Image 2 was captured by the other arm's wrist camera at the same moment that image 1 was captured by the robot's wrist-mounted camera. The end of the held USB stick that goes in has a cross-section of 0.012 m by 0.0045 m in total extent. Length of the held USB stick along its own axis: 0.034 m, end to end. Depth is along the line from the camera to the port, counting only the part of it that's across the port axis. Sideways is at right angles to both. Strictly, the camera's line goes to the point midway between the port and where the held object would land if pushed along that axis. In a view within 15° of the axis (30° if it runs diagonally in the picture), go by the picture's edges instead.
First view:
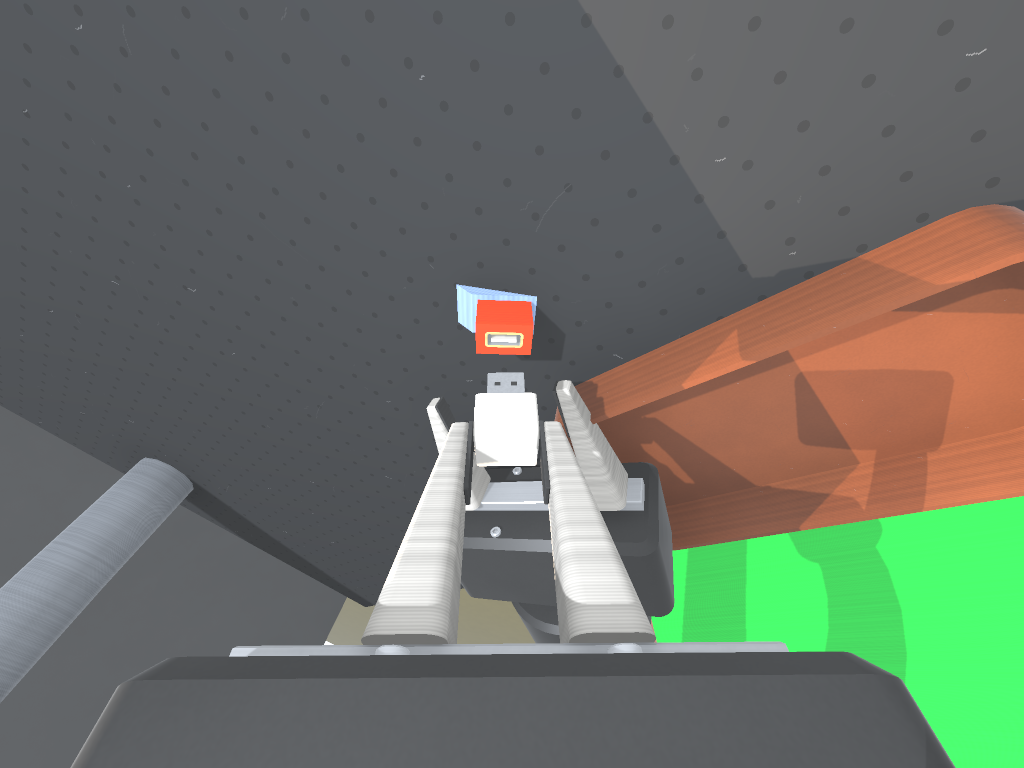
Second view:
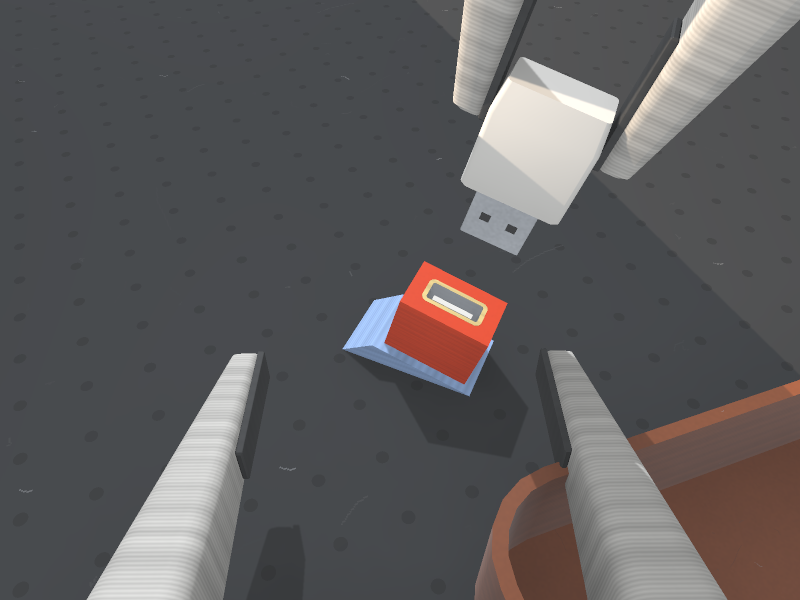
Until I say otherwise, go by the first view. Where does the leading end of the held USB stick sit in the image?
(505, 377)

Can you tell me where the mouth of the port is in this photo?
(503, 339)

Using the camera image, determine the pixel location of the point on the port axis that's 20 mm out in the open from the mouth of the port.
(504, 374)

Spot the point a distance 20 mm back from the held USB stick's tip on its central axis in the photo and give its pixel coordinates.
(506, 421)

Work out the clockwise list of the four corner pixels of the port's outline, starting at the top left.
(487, 334), (520, 335), (520, 345), (487, 344)

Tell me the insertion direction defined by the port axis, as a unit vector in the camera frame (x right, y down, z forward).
[0.00, -0.68, 0.74]

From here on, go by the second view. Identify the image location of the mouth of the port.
(455, 302)

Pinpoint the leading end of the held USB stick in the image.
(491, 236)

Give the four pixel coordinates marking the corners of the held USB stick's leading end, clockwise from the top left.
(466, 216), (522, 241), (516, 256), (459, 230)

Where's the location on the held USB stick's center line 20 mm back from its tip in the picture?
(530, 157)

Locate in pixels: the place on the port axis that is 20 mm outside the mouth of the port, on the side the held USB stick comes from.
(484, 242)

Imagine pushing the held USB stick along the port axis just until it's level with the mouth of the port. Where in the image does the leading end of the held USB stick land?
(458, 301)

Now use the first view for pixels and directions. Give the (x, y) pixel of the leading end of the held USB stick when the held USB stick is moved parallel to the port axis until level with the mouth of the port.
(505, 338)

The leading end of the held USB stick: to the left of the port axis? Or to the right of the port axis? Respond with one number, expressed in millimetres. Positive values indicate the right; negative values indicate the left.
0.6

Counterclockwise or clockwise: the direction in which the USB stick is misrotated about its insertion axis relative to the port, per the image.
counterclockwise

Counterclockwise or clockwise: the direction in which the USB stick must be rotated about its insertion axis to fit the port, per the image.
clockwise

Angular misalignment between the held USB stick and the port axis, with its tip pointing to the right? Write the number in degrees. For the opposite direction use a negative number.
0
